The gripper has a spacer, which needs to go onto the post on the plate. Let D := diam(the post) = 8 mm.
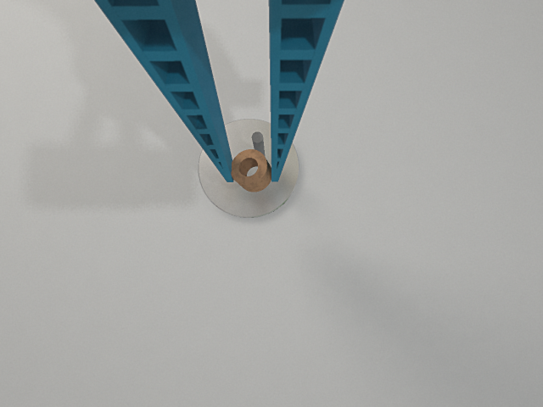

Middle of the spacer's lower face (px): [255, 175]
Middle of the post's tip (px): [257, 137]
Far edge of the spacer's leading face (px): [252, 159]
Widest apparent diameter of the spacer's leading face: 35 px
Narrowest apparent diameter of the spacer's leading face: 32 px
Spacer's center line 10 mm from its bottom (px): [250, 169]
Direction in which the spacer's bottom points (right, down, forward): [0.23, 0.24, 0.94]
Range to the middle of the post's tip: 18.9 cm
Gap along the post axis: 13.2 mm
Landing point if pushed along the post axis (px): [256, 179]
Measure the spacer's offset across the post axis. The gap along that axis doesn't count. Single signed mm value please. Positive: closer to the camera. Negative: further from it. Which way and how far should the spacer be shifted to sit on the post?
-29.3
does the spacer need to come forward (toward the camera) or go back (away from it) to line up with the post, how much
back, 29.3 mm
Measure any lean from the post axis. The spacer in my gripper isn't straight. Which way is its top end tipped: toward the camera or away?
Away from the camera.
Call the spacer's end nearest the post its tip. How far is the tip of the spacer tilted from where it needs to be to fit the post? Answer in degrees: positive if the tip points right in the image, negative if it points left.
+11°
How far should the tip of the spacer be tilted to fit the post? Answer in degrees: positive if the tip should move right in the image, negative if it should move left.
-11°
